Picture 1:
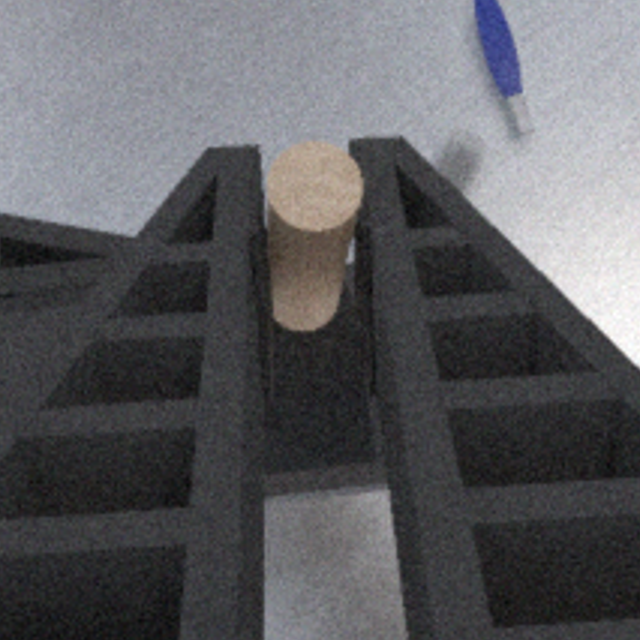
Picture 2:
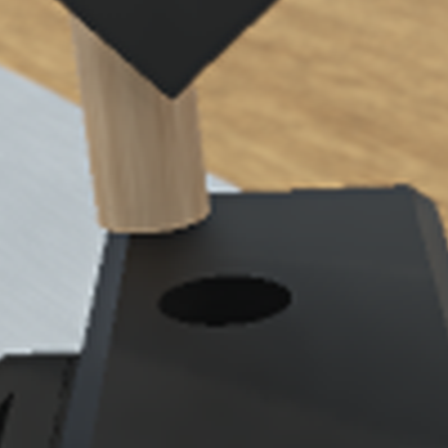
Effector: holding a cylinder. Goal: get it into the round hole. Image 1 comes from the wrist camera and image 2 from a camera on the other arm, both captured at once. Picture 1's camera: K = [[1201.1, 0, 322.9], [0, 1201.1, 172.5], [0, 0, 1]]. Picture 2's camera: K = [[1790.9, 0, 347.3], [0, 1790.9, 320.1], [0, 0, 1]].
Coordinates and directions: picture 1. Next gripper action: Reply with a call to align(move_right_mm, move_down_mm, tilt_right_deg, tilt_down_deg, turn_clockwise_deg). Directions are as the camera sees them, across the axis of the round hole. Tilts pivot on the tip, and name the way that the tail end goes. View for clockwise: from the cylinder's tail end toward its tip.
align(-14.4, 6.6, -2, 3, 0)

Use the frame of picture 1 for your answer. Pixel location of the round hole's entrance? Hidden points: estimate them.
(164, 358)

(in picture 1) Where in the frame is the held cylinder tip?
(302, 295)

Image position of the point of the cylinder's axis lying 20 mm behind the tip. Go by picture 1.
(309, 238)

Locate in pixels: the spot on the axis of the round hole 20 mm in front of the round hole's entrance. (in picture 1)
(139, 323)

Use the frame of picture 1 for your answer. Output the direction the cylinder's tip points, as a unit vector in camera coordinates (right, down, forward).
[-0.04, 0.36, 0.93]

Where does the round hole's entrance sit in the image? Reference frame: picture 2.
(224, 300)

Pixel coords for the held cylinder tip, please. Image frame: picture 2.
(153, 215)

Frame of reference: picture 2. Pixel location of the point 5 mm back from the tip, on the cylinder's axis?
(144, 144)

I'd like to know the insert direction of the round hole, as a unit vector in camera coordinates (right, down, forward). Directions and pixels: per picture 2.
[0.03, 0.92, 0.38]

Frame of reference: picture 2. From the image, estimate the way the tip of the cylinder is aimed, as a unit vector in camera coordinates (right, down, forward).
[0.08, 0.93, 0.35]

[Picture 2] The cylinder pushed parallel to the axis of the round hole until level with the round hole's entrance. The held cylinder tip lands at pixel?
(154, 221)

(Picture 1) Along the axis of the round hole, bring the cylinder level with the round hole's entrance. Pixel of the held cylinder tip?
(302, 296)

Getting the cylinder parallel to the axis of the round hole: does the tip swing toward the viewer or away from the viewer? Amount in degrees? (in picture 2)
2 degrees away
